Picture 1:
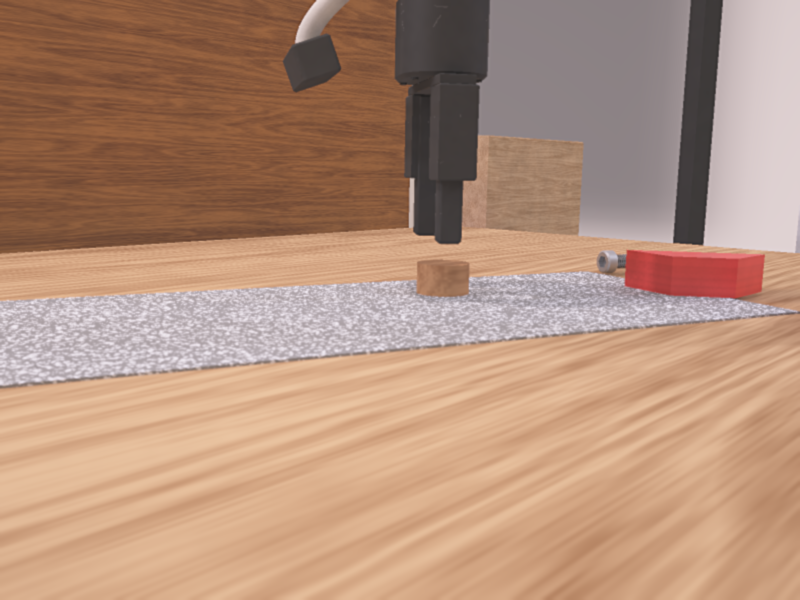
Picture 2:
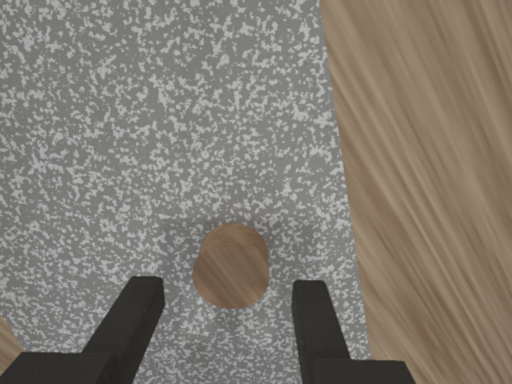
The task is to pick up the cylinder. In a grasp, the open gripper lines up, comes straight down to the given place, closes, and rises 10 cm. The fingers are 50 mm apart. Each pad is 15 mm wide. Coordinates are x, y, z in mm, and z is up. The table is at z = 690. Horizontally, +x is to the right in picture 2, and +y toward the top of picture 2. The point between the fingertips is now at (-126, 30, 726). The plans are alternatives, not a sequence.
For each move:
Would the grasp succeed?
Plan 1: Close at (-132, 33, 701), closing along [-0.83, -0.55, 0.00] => Yes
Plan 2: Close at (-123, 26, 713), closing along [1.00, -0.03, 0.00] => No
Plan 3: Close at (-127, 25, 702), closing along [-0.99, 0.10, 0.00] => Yes
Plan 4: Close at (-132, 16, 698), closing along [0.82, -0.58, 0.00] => Yes
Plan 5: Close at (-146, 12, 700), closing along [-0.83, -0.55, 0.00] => No
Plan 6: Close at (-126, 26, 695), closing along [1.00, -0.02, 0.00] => Yes
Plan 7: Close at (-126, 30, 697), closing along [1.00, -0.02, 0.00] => Yes
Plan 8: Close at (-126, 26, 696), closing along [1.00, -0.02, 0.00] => Yes
